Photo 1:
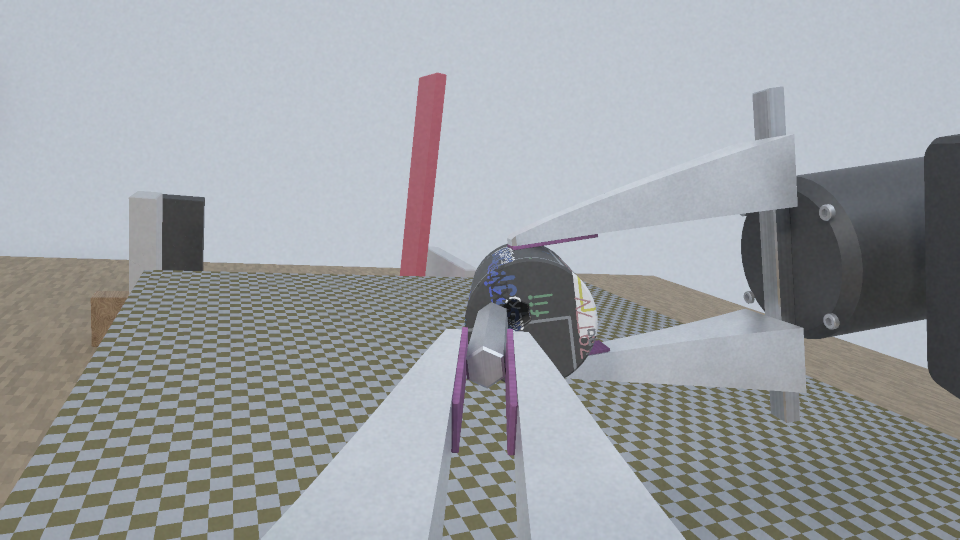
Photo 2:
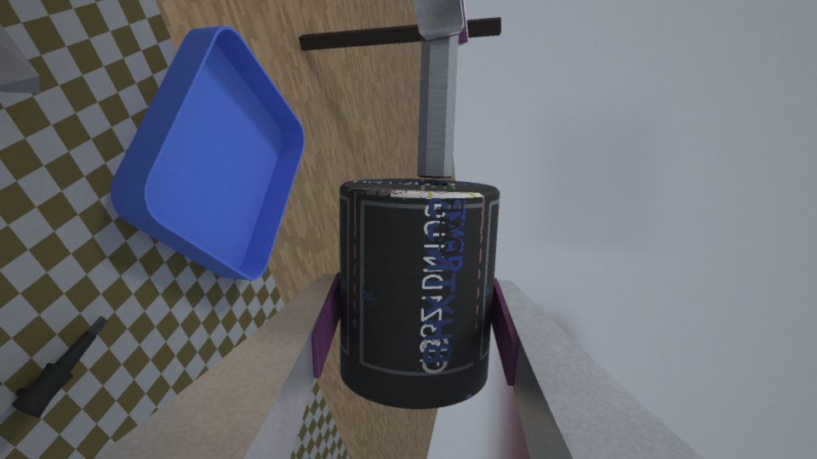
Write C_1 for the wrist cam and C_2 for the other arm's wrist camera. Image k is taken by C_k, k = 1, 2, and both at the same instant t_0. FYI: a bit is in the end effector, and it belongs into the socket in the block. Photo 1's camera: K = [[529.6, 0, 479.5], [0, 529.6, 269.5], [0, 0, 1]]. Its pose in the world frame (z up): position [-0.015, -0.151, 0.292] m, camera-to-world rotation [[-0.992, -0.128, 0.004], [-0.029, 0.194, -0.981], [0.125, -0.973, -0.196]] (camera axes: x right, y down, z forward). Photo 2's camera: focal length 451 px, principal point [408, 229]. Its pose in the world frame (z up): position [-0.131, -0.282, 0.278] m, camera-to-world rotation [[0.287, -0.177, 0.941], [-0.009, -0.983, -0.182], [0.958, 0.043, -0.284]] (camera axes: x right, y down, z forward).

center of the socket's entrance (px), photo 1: [515, 315]
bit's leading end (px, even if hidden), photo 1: [493, 317]
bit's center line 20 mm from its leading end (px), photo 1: [489, 338]
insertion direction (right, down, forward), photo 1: [0.02, -0.16, 0.99]
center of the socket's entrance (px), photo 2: [433, 183]
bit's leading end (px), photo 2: [434, 177]
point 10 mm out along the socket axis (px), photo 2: [434, 141]
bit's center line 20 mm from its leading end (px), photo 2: [437, 96]
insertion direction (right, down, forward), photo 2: [-0.03, 0.98, 0.19]
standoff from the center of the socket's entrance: 1 mm
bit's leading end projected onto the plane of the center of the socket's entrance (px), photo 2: [434, 181]
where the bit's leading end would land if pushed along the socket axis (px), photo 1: [493, 316]

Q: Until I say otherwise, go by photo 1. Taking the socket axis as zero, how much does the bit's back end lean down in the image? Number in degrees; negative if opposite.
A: 0

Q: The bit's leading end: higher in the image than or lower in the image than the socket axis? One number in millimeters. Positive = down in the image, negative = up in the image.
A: 0
